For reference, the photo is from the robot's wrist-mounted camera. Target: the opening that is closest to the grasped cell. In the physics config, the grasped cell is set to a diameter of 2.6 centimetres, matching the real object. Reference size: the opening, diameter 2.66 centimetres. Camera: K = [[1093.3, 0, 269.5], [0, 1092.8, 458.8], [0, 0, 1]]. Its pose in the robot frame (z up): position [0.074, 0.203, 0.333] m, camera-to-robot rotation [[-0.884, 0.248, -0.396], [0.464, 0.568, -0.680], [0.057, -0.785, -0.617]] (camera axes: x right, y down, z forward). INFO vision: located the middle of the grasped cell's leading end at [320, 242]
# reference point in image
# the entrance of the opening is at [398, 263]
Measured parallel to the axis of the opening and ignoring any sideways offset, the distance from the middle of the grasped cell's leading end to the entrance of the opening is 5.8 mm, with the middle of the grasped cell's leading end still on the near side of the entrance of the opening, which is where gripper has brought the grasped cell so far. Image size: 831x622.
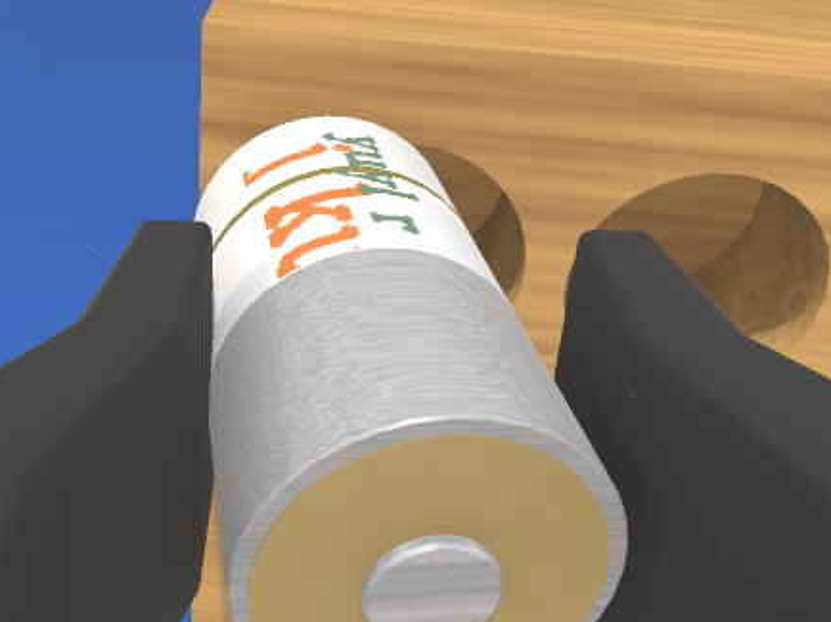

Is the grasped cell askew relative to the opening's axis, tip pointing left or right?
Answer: Left

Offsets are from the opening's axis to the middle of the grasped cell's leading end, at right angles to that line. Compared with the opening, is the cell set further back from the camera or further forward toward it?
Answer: Further forward

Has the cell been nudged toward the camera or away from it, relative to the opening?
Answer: Toward it

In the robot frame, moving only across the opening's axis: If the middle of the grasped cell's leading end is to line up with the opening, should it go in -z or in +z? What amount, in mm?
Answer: -z, 4.5 mm

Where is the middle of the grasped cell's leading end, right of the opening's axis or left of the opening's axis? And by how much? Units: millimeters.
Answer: Left, 8.2 mm

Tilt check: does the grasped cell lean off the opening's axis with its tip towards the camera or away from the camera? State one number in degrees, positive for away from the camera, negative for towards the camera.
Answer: 1

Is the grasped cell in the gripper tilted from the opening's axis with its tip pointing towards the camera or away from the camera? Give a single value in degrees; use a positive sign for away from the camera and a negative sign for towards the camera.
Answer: 1

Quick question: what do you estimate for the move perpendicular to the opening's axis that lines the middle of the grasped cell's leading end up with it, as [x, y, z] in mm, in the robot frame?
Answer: [-7.0, 4.6, -4.5]

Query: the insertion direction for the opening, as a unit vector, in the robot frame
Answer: [-0.55, -0.83, 0.00]

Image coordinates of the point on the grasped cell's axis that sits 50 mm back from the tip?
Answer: [429, 585]

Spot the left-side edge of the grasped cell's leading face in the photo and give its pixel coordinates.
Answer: [191, 246]

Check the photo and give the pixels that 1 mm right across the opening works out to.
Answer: 9.4

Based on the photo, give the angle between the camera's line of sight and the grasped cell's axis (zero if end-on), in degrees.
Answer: 27°

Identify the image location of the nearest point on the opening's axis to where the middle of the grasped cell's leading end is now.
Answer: [398, 290]

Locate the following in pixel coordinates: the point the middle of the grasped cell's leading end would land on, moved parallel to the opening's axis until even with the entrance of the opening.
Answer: [324, 217]

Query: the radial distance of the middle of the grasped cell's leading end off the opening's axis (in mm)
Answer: 9.5 mm
